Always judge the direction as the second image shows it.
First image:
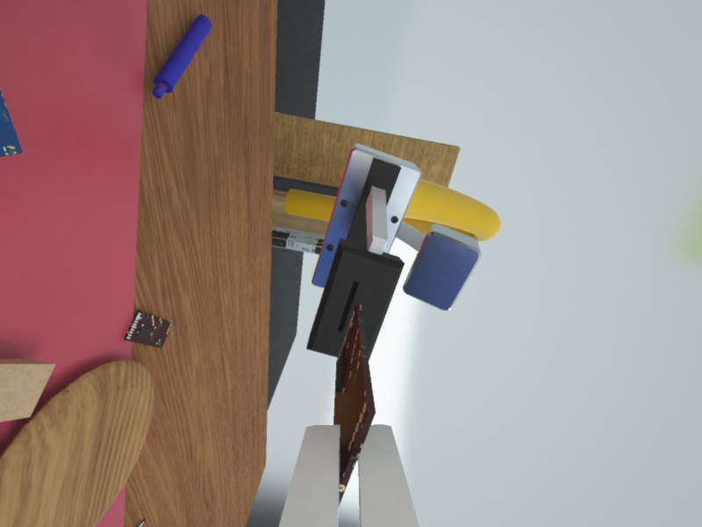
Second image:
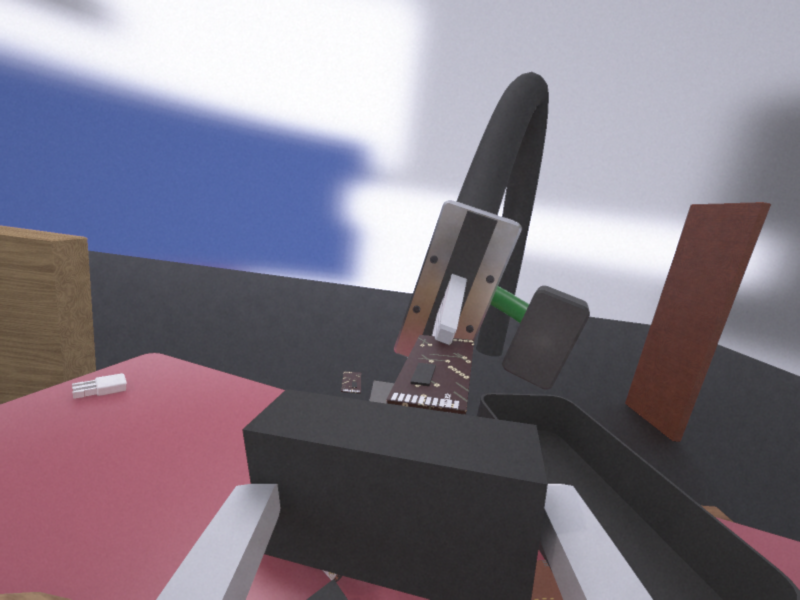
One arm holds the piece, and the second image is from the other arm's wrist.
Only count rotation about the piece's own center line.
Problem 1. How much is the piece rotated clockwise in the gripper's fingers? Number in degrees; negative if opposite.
-18
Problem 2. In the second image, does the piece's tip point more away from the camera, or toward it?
toward
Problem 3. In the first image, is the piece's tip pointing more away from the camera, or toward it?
away
